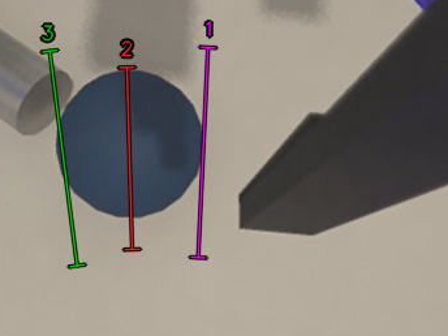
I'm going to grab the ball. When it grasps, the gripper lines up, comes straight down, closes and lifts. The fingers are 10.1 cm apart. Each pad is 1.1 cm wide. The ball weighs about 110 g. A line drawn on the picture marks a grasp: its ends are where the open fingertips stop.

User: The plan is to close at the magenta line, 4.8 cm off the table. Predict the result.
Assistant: A finger catches its edge, and pushes it aside.
